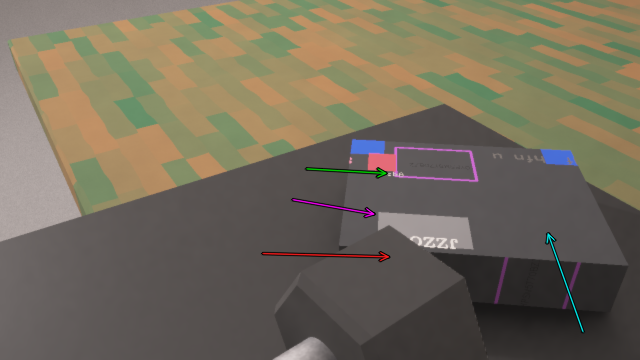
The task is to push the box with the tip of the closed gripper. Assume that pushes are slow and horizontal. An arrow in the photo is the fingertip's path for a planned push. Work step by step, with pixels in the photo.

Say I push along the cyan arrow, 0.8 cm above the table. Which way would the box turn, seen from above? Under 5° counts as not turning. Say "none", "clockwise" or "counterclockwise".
Center of mass: (464, 214)
Path: (583, 331) to (548, 234)
Looking along the push, its line passes 4.1 cm right of the center of mass.
Pushing on the right turns it counterclockwise.
Answer: counterclockwise
